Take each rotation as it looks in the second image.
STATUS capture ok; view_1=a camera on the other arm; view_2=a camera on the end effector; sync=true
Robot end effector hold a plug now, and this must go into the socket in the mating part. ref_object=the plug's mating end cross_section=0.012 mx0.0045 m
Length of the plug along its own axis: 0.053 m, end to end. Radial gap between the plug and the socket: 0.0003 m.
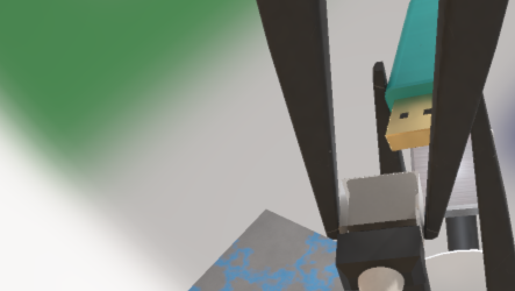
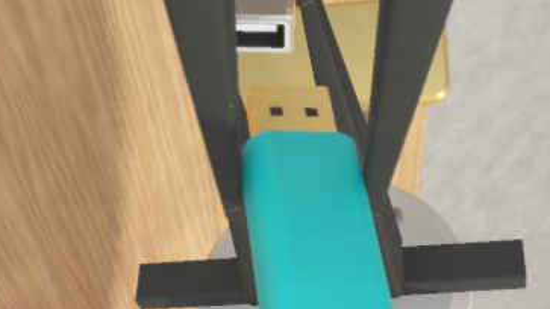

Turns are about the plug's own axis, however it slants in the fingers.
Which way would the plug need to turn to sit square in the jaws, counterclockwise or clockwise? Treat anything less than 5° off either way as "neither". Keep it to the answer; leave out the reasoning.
Counterclockwise
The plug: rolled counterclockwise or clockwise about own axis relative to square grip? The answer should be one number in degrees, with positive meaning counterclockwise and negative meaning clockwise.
-10
